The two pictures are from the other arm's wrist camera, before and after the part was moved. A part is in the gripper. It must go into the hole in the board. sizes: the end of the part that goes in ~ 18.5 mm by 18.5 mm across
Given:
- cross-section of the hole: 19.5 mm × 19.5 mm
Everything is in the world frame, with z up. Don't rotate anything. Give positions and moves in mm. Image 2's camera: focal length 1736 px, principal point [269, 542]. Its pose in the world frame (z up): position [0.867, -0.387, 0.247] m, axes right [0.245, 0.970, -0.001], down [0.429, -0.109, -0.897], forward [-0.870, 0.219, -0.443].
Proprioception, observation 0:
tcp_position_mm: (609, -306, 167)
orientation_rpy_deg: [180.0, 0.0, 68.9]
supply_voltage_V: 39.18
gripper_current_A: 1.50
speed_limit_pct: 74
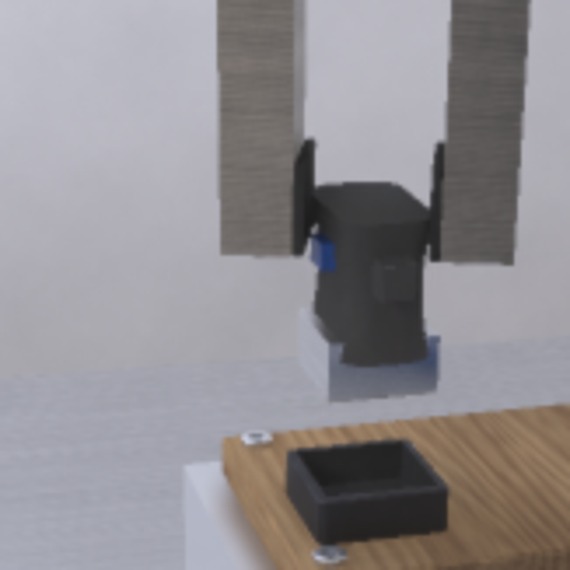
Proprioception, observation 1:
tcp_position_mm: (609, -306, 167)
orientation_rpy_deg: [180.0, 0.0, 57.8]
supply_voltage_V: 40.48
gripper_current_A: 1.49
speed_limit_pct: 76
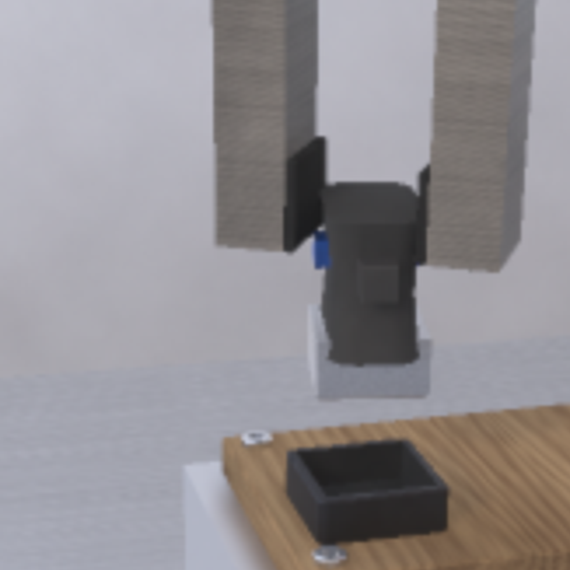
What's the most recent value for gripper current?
1.49 A
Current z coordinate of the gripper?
167
